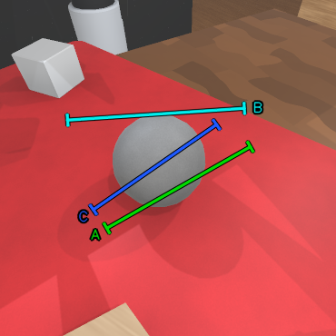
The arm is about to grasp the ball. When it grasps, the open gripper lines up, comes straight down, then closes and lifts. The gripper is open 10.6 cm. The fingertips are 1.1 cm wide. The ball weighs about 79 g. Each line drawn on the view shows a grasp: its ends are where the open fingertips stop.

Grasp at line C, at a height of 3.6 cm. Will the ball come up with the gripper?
Yes
